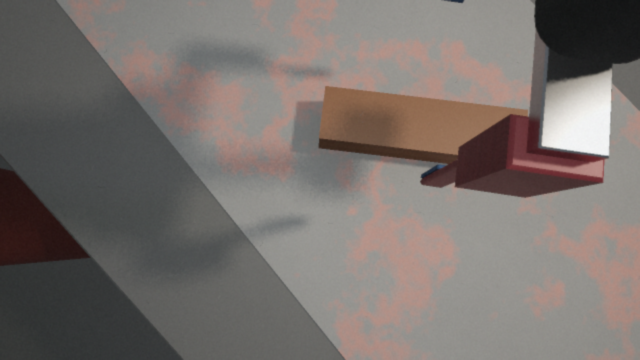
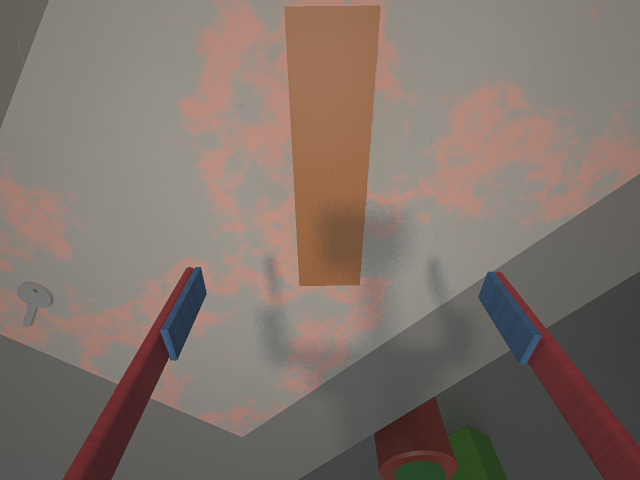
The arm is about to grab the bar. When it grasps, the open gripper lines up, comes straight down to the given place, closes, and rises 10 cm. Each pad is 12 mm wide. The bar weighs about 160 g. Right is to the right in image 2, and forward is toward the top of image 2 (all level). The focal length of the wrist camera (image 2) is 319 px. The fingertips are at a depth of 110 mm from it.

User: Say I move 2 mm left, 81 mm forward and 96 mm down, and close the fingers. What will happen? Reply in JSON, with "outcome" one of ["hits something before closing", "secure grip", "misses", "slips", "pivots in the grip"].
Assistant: {"outcome": "secure grip"}

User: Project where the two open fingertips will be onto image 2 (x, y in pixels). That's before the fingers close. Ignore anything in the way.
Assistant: (228, 11) and (435, 16)

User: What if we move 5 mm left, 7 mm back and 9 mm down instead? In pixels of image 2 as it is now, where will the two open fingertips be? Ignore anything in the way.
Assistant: (203, 280) and (454, 283)

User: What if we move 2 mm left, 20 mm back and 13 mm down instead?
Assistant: (217, 299) and (449, 302)
